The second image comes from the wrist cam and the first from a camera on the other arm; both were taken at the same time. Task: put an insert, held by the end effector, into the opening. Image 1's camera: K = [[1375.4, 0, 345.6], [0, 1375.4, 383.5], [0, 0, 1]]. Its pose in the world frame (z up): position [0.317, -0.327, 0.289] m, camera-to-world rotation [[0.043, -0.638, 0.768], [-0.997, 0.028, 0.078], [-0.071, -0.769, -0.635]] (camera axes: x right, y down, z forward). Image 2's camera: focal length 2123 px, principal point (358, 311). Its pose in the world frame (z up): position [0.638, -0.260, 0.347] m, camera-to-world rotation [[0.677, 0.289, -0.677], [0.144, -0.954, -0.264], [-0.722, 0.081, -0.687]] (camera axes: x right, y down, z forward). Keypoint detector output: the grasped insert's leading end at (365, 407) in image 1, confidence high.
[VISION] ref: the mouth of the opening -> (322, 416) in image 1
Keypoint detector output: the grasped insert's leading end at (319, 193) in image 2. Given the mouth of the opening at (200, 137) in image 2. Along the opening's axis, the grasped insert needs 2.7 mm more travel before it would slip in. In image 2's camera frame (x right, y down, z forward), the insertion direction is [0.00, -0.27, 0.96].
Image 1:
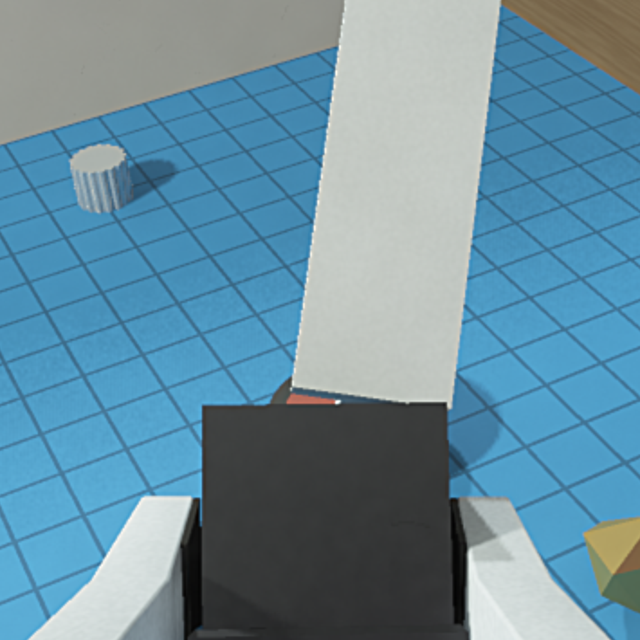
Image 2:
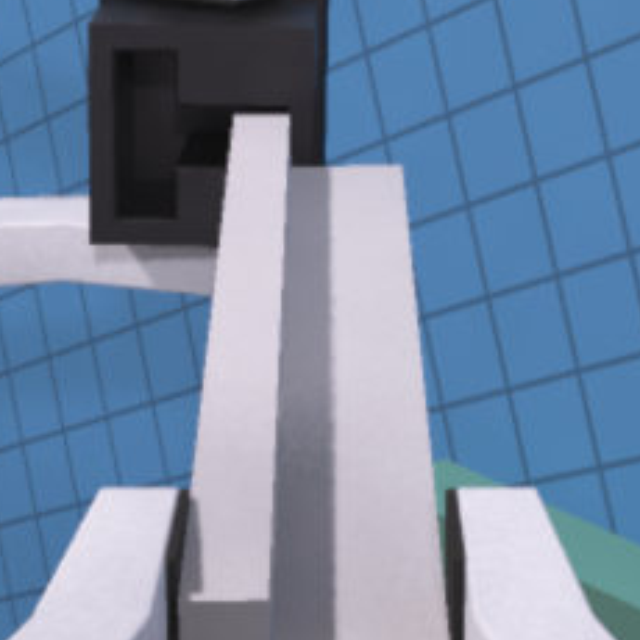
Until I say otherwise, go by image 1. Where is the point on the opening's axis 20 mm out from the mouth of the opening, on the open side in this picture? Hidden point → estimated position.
(319, 255)

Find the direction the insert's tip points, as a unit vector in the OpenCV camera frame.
[-0.13, 0.98, -0.15]

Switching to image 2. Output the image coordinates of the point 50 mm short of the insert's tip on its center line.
(318, 370)

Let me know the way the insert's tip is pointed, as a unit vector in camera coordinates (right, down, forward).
[-0.02, -0.41, 0.91]

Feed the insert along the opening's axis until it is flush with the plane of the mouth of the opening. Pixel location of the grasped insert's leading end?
(319, 188)

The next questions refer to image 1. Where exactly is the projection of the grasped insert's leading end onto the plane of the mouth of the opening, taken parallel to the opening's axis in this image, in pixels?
(365, 428)

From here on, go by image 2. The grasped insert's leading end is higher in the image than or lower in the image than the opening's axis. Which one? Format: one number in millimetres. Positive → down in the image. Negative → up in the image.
6.4

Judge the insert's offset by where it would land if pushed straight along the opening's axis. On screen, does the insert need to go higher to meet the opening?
Yes

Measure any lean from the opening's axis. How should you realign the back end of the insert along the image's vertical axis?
Tilt it up

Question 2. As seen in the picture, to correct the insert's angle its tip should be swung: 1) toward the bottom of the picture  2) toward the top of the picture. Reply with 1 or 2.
1

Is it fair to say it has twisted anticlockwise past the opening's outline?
Yes

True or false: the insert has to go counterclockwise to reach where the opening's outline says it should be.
False.

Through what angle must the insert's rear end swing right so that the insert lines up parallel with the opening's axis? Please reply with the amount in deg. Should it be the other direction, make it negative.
-1

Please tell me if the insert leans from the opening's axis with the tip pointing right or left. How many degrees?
Left, 1°

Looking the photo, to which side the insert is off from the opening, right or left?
Right

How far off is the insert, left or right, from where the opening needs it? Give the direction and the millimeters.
14.6 mm right
